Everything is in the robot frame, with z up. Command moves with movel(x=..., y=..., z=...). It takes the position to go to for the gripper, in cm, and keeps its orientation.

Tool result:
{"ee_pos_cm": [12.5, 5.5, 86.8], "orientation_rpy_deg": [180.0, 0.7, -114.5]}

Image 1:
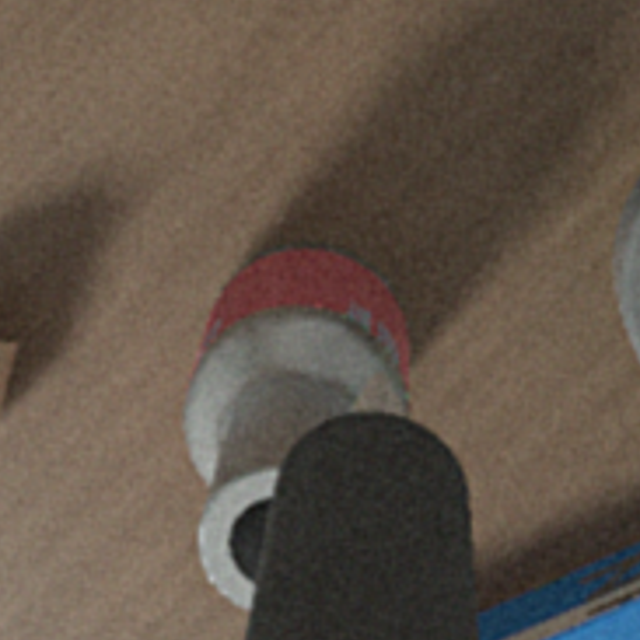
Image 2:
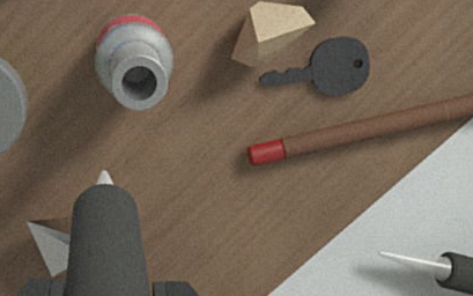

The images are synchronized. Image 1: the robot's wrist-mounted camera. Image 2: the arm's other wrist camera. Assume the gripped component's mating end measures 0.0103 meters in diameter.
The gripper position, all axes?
[12.5, 5.5, 86.8]
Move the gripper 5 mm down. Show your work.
Now at [12.5, 5.5, 86.8]
Move by [0.0, 0.0, -0.5]
x: 12.5 + 0.0 = 12.5
y: 5.5 + 0.0 = 5.5
z: 86.8 - 0.5 = 86.3
Answer: movel(x=12.5, y=5.5, z=86.3)
